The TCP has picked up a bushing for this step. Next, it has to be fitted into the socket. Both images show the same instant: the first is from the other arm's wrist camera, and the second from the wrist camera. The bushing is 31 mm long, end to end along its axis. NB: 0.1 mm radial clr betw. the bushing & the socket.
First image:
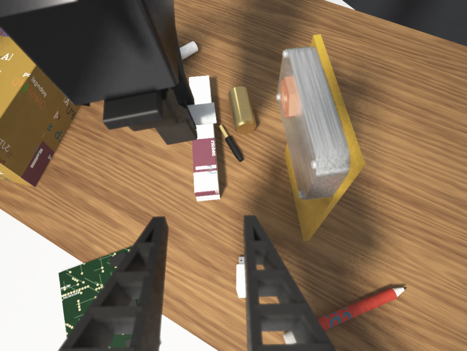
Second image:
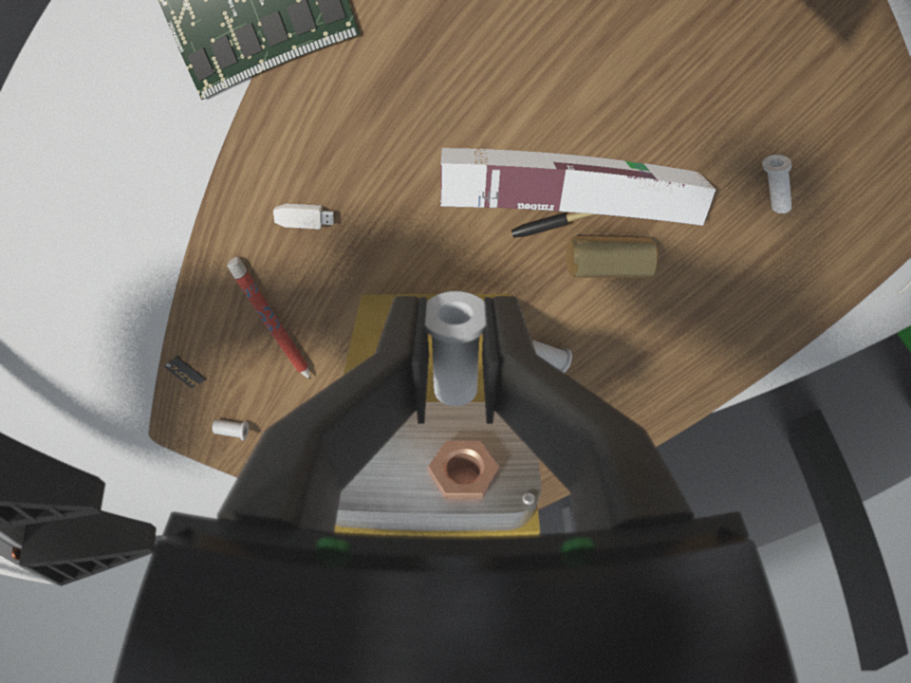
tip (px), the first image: (215, 112)
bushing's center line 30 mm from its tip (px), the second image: (455, 315)
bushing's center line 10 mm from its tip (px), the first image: (199, 114)
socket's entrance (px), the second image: (463, 466)
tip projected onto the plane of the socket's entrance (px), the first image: (284, 104)
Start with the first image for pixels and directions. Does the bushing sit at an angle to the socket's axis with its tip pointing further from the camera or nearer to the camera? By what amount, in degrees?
0 degrees
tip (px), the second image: (455, 389)
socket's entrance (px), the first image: (284, 98)
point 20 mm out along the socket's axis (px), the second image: (464, 438)
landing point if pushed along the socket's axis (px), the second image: (455, 461)
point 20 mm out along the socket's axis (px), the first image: (252, 102)
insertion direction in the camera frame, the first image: [0.99, -0.12, 0.03]
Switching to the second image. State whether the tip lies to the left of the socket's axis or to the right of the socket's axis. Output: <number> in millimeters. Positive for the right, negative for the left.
-3.1
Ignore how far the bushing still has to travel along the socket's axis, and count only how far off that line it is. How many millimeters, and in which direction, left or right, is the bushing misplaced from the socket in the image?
3.1 mm, left
